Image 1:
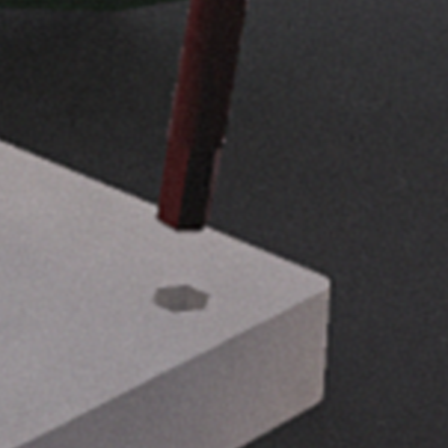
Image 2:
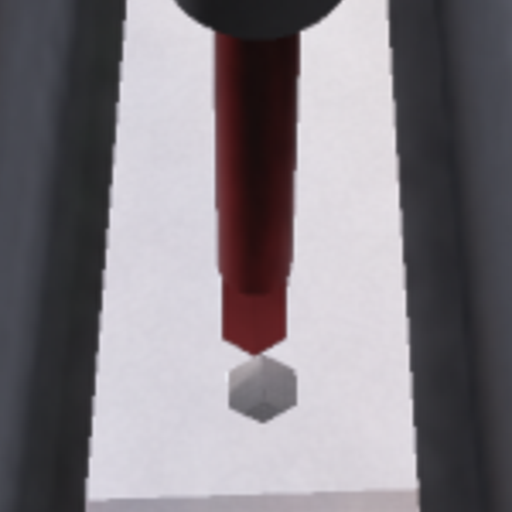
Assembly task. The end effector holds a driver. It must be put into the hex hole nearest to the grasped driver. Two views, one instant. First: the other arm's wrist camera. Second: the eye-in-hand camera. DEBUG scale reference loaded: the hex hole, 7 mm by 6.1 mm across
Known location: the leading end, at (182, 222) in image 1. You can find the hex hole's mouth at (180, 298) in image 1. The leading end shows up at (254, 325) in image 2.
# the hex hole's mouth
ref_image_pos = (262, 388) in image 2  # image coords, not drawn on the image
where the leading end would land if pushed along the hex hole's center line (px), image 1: (178, 299)

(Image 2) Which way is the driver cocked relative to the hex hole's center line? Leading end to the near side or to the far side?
far side

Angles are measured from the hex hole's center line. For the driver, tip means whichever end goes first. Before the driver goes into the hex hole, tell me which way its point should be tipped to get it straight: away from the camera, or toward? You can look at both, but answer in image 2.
Toward
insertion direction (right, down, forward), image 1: [-0.06, 0.97, 0.25]
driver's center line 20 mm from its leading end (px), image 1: (209, 53)

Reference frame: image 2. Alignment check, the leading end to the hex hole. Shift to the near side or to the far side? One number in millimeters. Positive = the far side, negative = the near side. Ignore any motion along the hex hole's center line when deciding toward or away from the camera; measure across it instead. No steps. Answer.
0
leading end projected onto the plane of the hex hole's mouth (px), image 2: (258, 388)
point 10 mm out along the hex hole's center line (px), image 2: (257, 318)
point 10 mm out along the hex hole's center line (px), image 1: (184, 214)

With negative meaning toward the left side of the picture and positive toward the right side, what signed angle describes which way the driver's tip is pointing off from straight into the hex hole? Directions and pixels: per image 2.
-2°

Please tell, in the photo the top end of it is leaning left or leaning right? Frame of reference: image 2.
right
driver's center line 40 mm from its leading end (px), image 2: (256, 28)
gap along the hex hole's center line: 9 mm

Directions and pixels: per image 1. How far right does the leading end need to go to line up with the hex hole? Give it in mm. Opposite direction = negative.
0

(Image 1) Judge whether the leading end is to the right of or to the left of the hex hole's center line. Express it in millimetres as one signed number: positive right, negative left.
0
